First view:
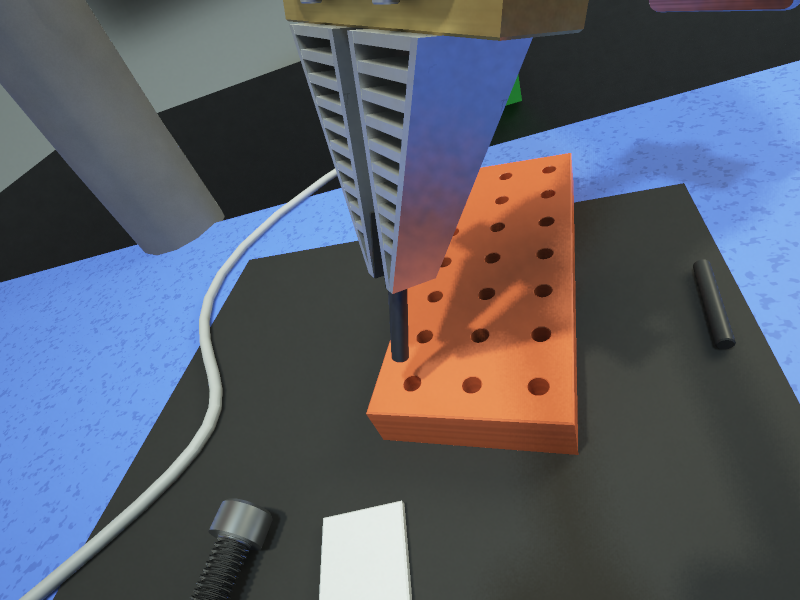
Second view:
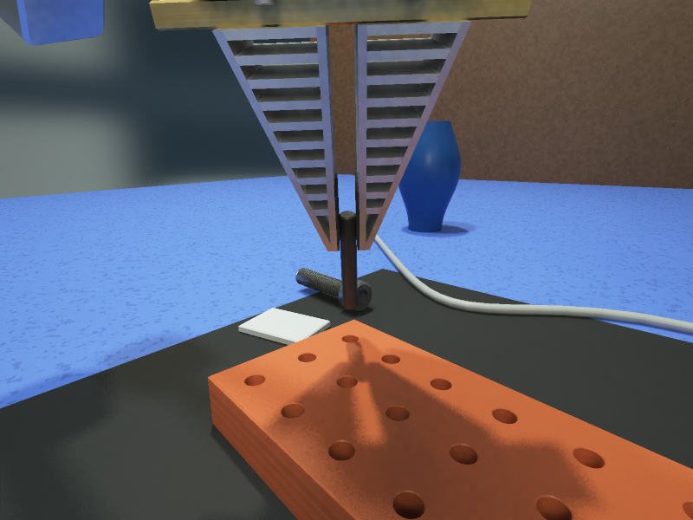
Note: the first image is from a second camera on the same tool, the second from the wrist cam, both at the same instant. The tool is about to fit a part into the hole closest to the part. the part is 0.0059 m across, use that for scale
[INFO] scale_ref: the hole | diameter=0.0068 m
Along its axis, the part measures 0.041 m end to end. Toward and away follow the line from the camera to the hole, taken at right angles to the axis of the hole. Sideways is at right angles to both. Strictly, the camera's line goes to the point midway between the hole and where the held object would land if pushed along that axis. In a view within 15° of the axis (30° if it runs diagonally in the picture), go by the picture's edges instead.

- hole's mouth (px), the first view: (412, 383)
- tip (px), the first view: (400, 357)
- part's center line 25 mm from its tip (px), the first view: (397, 296)
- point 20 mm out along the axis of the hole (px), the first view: (394, 348)
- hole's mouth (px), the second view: (350, 338)
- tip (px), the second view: (350, 305)
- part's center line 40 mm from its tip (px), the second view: (347, 216)
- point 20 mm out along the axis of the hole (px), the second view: (350, 292)
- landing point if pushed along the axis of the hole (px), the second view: (350, 339)
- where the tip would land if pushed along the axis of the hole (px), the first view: (412, 382)
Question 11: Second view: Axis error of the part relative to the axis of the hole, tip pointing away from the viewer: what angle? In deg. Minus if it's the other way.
19
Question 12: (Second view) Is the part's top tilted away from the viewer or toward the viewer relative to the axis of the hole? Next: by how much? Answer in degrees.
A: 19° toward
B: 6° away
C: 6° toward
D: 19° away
A
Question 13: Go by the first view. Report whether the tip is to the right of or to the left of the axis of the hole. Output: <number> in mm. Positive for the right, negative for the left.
0.4
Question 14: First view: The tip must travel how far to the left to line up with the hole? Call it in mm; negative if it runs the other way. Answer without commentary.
0.4
